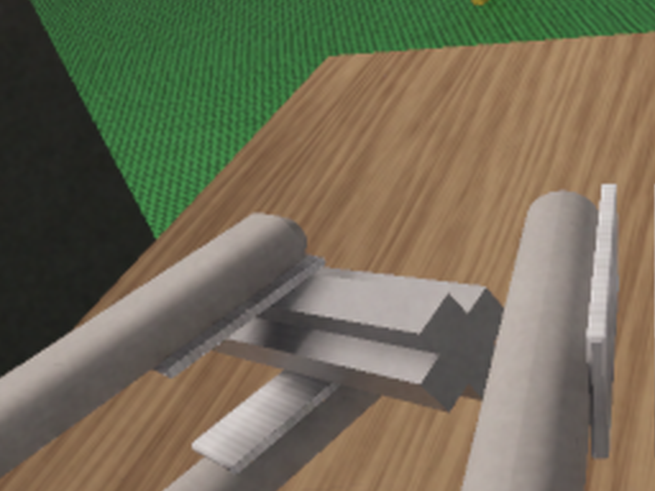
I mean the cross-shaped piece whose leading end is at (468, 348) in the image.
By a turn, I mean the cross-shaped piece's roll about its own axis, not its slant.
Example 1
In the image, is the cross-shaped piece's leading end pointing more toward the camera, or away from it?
toward

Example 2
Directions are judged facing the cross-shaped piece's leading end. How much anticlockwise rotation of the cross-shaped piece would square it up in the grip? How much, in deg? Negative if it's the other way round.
-14
